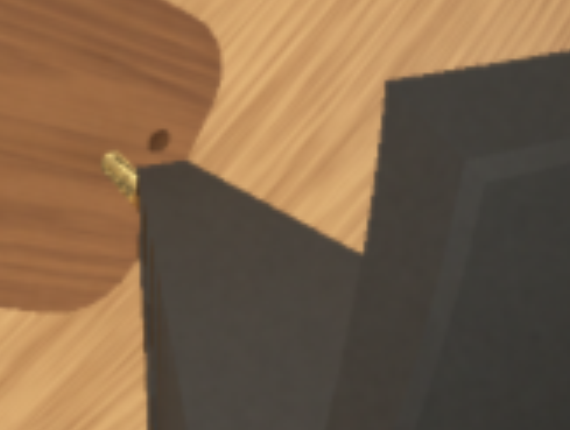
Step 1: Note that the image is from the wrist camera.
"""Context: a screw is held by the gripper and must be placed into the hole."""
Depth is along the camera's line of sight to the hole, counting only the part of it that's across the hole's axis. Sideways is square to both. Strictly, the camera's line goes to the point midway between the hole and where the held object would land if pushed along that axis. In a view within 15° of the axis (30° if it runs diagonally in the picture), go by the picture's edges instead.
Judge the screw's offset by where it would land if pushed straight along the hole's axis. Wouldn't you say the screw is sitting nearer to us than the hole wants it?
Yes
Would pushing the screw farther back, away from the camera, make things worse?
No
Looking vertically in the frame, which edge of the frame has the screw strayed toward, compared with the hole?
The bottom edge
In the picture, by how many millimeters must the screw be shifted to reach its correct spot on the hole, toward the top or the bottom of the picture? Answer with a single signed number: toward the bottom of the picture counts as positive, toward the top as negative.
-7.9 mm
